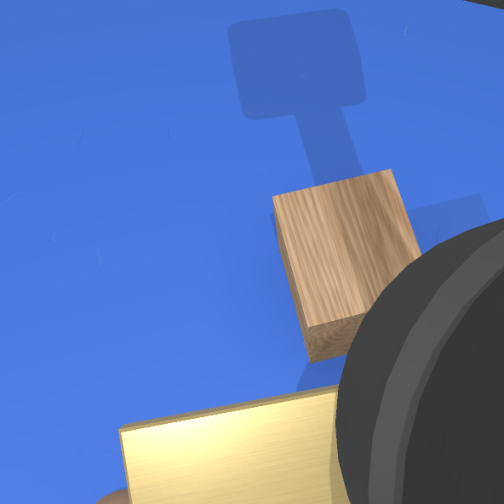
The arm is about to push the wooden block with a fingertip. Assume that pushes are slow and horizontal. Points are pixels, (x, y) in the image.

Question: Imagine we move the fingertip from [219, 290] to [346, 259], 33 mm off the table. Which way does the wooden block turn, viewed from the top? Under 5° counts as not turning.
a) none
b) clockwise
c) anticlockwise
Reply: a
